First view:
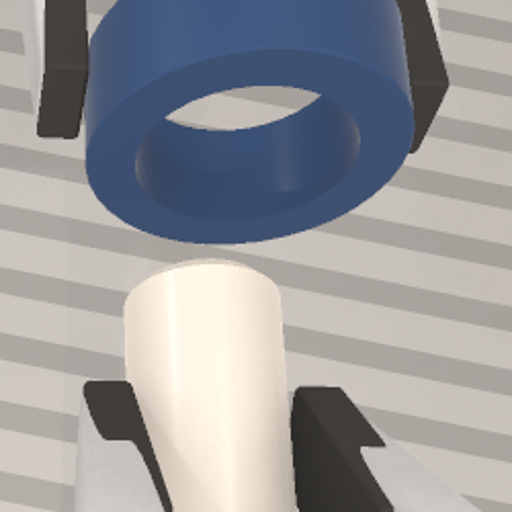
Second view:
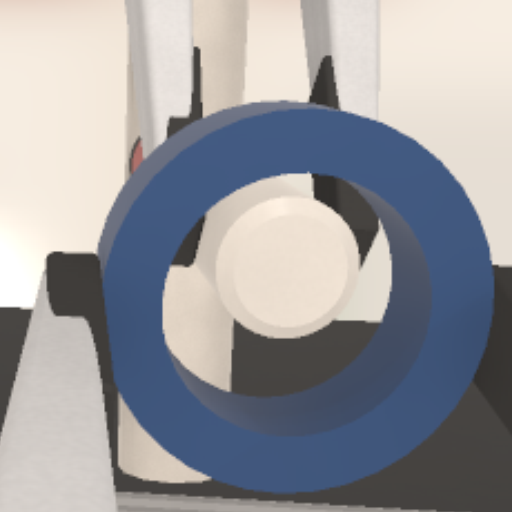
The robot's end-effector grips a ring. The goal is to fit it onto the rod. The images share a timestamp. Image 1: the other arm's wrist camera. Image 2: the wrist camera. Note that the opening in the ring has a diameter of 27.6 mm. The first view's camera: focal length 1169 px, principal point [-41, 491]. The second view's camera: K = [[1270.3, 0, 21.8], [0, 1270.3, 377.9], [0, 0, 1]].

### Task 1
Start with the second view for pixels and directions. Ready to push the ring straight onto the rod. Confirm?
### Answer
Not yet. Shift the ring 6.0 mm right. Then slide it straight on.
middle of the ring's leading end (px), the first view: [245, 159]
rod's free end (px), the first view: [200, 290]
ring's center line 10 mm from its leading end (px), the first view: [240, 94]
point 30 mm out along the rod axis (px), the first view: [190, 90]
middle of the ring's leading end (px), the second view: [270, 280]
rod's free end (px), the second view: [290, 271]
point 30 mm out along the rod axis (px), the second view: [346, 323]
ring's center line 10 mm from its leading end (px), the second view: [287, 298]
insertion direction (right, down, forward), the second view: [0.01, -0.26, 0.96]
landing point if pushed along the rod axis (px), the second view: [244, 254]
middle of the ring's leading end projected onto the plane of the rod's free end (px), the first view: [253, 283]
